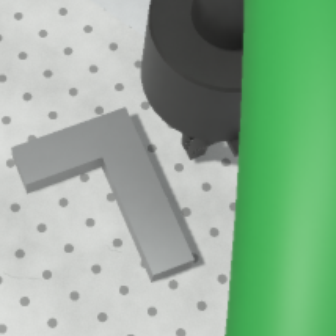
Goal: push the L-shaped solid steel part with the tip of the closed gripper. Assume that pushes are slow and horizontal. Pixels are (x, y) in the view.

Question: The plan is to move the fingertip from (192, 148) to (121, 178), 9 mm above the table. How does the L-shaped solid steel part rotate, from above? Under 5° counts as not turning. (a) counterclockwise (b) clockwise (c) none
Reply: c
